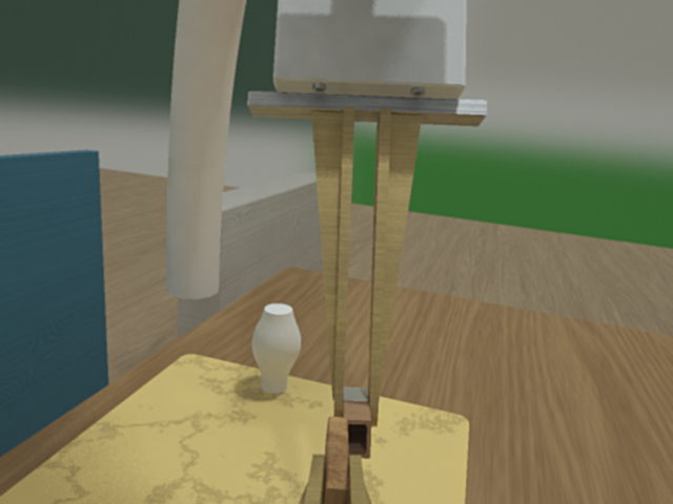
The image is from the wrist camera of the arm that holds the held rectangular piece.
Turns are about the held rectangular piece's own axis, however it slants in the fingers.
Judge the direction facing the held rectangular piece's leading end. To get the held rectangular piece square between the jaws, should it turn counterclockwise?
no
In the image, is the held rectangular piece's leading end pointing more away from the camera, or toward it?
away
